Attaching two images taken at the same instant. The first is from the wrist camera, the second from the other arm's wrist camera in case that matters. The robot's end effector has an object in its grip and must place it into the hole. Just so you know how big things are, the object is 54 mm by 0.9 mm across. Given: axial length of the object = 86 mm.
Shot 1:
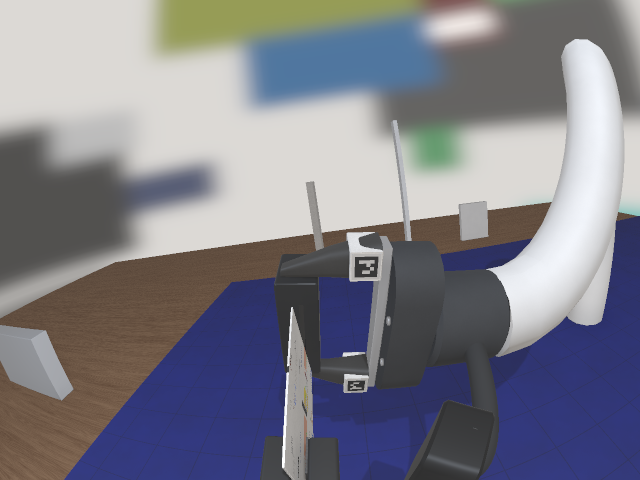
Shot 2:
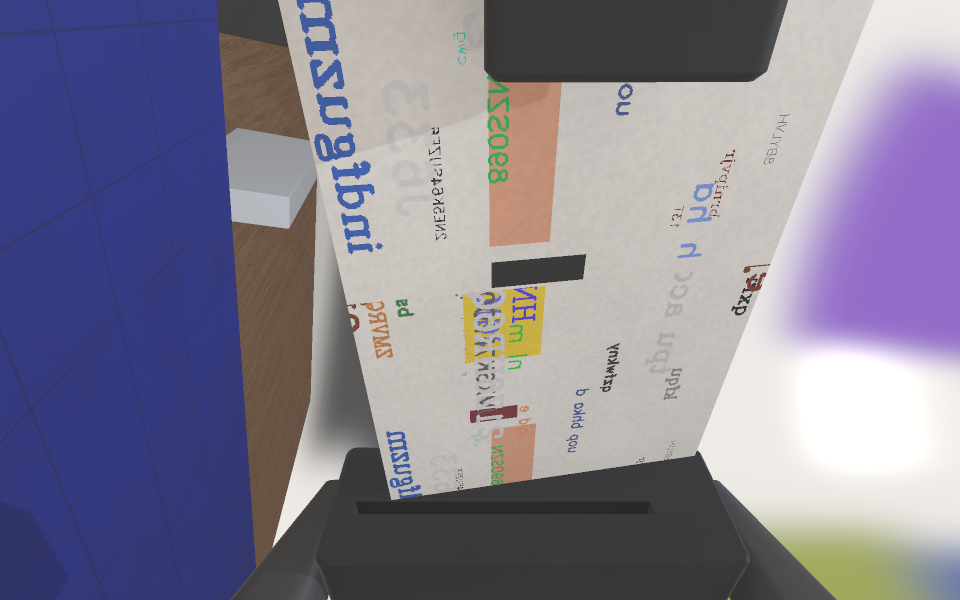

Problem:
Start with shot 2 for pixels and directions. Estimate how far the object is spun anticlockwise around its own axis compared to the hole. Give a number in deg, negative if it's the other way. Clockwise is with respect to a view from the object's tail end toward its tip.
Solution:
8.6

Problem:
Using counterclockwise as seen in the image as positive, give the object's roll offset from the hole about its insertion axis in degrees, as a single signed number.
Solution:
8.6

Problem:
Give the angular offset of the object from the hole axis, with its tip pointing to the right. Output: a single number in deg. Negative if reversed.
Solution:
0.5

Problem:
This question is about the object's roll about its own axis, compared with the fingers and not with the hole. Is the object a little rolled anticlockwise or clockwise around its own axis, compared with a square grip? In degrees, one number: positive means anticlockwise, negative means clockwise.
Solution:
9.7

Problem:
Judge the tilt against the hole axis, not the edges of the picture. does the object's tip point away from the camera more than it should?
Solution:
yes

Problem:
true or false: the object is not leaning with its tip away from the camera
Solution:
false
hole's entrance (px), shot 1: [303, 340]
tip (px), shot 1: [302, 342]
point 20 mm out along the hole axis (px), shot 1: [301, 364]
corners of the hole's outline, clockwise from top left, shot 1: [298, 305], [303, 305], [307, 369], [303, 369]
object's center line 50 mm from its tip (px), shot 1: [301, 417]
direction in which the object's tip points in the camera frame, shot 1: [-0.03, -0.41, 0.91]
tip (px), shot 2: [548, 475]
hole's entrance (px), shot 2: [503, 507]
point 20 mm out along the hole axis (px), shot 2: [506, 435]
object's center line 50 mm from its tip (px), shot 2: [577, 209]
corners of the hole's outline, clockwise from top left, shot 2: [355, 501], [650, 501], [654, 514], [352, 514]
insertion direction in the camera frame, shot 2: [0.00, 0.84, 0.54]
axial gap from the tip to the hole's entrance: 9.9 mm
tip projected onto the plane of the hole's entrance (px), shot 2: [544, 508]
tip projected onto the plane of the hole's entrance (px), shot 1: [303, 331]

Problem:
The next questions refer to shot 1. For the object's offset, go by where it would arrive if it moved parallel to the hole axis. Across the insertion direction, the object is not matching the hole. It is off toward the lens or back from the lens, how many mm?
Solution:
Toward the lens, 7.6 mm.
